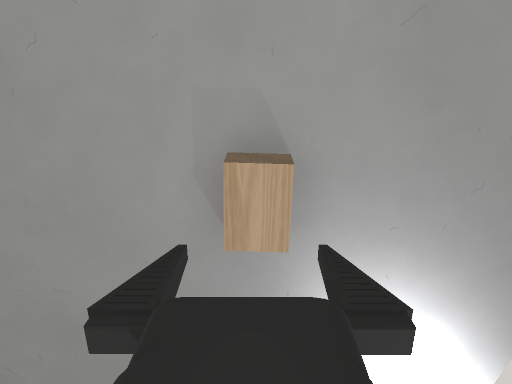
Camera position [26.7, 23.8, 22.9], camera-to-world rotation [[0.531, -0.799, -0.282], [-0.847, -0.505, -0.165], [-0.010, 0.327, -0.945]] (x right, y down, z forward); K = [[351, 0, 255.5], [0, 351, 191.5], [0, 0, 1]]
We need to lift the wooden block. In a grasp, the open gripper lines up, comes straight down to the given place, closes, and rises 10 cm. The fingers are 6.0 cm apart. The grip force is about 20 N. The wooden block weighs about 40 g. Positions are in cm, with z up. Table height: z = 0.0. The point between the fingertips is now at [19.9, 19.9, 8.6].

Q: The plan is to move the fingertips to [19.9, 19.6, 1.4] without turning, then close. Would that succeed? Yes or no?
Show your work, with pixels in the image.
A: Open fingertips: [212, 199] and [304, 199]
Their height above the table: 1.4 cm
Way in: clear.
The fingers overlap it by 1.3 cm from their tips.
Width at the pads: 4.2 cm
Once gripped, the pads press on it head-on.
Weight: about 40 g
Center of mass: [257, 201], 0.2 cm horizontally from the middle of where it's gripped
The pads can hold that.
Answer: Yes
